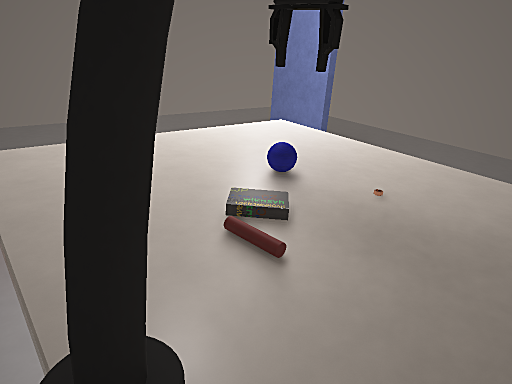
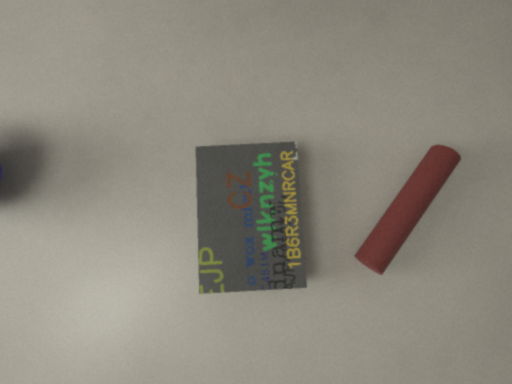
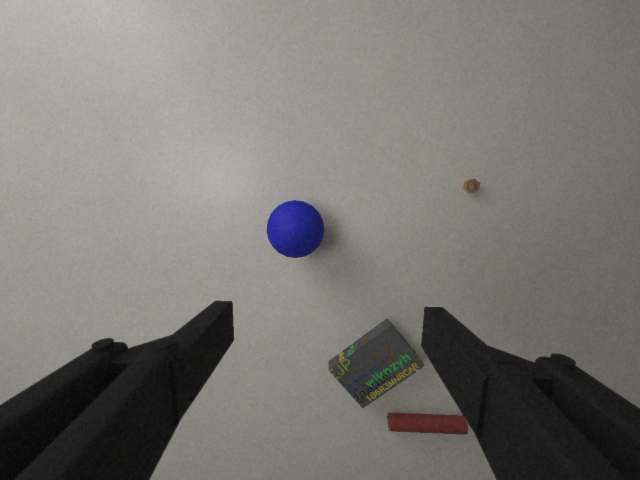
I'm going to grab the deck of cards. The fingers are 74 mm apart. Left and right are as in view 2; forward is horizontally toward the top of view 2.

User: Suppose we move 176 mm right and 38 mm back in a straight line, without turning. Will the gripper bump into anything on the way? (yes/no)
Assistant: no
